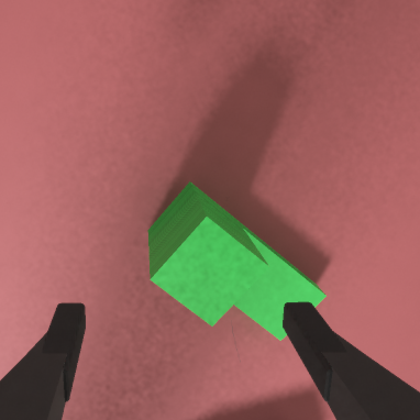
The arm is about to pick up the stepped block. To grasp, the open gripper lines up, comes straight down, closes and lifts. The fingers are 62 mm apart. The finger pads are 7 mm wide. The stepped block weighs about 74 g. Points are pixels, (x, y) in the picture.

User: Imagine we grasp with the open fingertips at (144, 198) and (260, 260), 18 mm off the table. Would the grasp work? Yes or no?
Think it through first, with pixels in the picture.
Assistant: Way in: clear.
The fingers overlap it by 41 mm from their tips.
Width at the pads: 32 mm
Once gripped, the pads press on it about 10° from head-on.
Weight: about 74 g
Center of mass: (218, 256), 13 mm horizontally from the middle of where it's gripped
The pads can hold that.
Answer: Yes
